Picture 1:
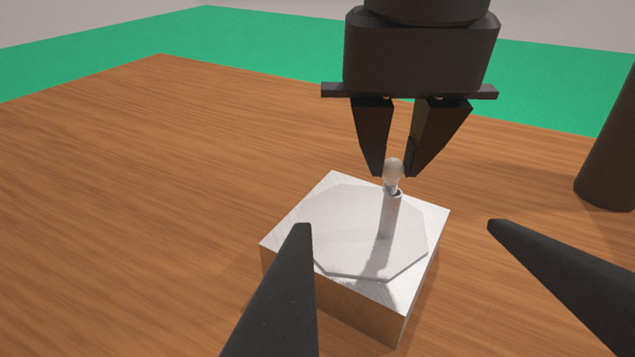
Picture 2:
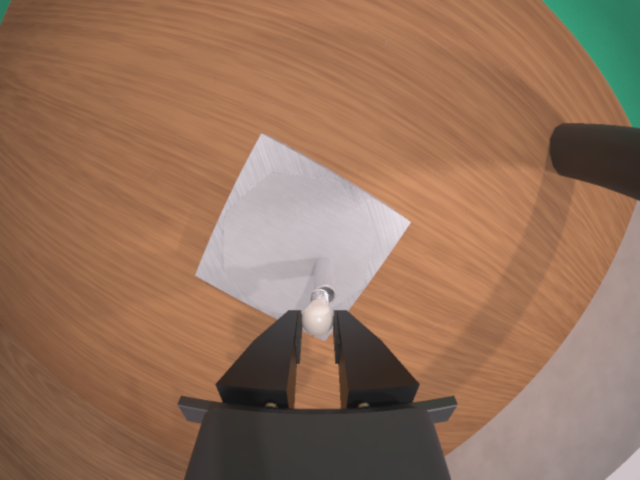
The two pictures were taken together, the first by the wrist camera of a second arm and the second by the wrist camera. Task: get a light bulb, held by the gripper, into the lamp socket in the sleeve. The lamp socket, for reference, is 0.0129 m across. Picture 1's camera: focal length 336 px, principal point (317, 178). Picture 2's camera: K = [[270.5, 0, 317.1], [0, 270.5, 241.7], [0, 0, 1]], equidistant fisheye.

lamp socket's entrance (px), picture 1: (393, 191)
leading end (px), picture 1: (389, 190)
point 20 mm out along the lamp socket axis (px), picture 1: (396, 172)
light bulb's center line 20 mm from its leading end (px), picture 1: (391, 173)
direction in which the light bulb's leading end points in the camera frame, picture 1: [0.05, 0.74, 0.67]
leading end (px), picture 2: (319, 295)
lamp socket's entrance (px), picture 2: (325, 295)
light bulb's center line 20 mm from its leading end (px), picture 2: (318, 315)
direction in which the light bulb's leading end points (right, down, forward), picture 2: [0.06, -0.42, 0.91]
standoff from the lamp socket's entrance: 0.8 mm
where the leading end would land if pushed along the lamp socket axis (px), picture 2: (319, 295)
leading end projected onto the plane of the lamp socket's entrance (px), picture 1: (389, 191)
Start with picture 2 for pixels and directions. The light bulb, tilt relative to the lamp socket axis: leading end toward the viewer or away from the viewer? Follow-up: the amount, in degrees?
6° toward
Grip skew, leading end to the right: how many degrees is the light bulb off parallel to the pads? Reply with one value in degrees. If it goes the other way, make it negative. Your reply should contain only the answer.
4
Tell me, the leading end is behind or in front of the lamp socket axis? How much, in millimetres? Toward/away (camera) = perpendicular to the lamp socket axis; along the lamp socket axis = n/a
0.3 mm in front
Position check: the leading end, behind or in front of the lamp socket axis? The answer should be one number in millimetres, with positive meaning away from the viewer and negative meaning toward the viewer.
-0.3
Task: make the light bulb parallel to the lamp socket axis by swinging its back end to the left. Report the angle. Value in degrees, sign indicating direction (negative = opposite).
-4
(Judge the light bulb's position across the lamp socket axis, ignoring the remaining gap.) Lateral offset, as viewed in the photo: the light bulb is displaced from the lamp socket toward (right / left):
Left
